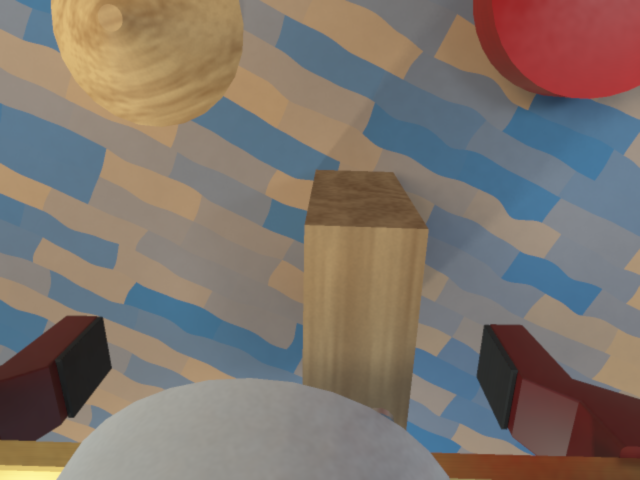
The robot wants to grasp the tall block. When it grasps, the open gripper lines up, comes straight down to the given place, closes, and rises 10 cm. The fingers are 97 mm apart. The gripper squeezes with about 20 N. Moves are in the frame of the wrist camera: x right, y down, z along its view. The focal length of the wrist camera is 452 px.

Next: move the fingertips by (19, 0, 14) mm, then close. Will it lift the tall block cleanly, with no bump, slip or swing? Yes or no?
Yes
